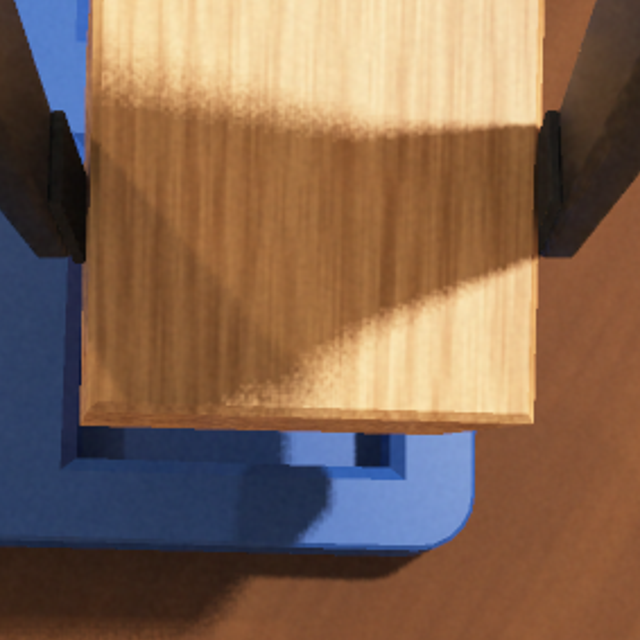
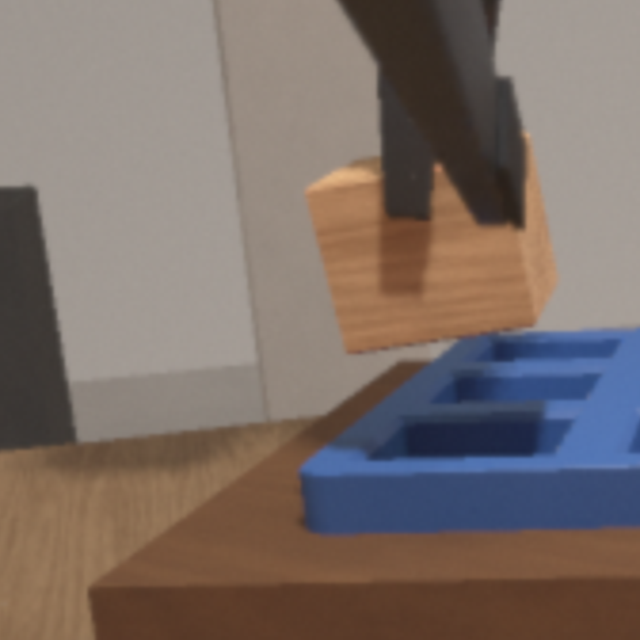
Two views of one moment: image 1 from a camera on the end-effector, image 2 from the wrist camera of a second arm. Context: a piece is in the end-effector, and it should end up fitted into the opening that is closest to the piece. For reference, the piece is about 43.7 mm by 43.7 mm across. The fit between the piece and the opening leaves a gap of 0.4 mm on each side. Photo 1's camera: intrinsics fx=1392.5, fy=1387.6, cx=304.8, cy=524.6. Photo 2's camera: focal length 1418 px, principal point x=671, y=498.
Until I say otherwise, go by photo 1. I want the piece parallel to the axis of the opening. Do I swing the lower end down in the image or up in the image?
Down

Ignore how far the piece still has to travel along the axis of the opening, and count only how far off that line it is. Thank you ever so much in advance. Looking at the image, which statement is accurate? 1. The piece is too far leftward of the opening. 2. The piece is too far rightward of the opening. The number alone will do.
2

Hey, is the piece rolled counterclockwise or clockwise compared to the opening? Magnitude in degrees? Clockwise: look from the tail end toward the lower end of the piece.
Counterclockwise, 1°

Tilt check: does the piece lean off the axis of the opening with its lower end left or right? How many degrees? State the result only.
Left, 5°

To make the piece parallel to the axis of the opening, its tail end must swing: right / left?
Left

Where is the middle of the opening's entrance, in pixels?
x=238, y=306

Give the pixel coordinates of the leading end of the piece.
x=264, y=251

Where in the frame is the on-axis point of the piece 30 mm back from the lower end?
x=308, y=204

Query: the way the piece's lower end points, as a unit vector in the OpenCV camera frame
[-0.18, -0.03, 0.98]

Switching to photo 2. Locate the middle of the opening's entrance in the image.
x=471, y=433

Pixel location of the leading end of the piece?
x=458, y=318

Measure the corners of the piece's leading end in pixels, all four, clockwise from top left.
x=393, y=311, x=555, y=285, x=533, y=327, x=351, y=355

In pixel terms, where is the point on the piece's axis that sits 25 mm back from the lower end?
x=435, y=213

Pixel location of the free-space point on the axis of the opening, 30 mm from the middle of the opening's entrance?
x=460, y=311

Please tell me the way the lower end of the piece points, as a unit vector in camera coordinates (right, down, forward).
[0.16, 0.92, 0.35]

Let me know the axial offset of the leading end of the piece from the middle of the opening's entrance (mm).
28.6 mm

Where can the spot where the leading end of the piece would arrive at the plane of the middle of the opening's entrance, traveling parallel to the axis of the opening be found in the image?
x=468, y=435

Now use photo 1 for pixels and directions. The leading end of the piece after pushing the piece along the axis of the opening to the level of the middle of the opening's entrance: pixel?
x=253, y=307
